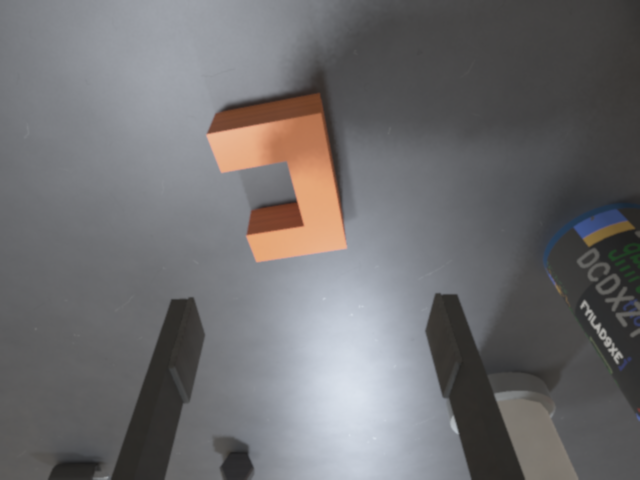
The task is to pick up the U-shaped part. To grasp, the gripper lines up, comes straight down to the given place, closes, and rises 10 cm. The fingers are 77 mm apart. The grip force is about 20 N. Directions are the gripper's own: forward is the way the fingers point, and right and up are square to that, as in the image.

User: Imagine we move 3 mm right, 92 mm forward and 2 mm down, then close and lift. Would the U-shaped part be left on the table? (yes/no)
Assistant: no
